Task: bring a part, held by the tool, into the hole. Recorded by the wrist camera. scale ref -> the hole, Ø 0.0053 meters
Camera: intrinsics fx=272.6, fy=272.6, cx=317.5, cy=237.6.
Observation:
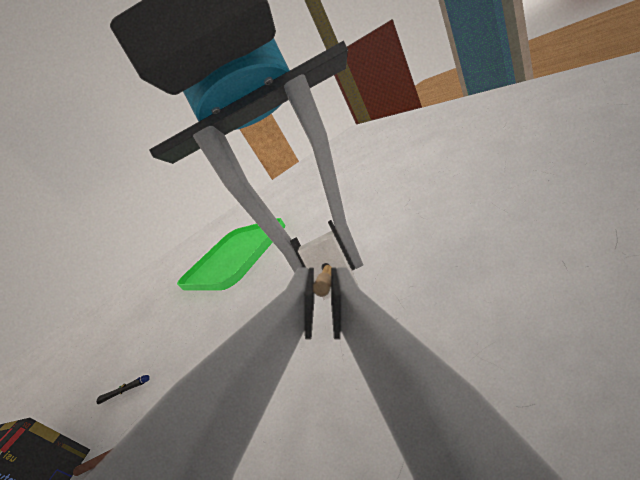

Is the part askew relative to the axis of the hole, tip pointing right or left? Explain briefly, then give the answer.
Tip at (328, 269)
30 mm back along its center line: (323, 281)
If it were straight, that would be at (329, 287)
The difference has a component of 5.4 px left
At about 2.19 px/mm, that's 5.4 / 2.19 = 2.5 mm
Its back end leans asin(2.5 / 30) = 5° that way, so its tip points right
Final answer: right
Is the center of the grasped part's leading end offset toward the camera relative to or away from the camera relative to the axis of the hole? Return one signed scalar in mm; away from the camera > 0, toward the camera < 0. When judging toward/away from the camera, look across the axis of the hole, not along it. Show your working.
Tip at (328, 269), hole at (325, 267)
Gap along the axis ≈ 3.6 mm
Pushed straight in, it lands at (328, 267)
Its miss has a component of 0.3 px away from the camera
Scale that way ≈ 1.67 px/mm
Offset = 0.3 / 1.67 = 0.2 mm
Final answer: 0.2
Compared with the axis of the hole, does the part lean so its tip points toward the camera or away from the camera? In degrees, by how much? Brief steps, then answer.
If it were straight, the part would be seen about 16° from end-on
It's seen about 12° from end-on
Its back end leans 16 - 12 = 4° toward the camera, so its tip points away from the camera
Final answer: away, 4°
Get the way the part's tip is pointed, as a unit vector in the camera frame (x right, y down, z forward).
[0.10, -0.08, 0.99]
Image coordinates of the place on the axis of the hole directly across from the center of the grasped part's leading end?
(325, 269)
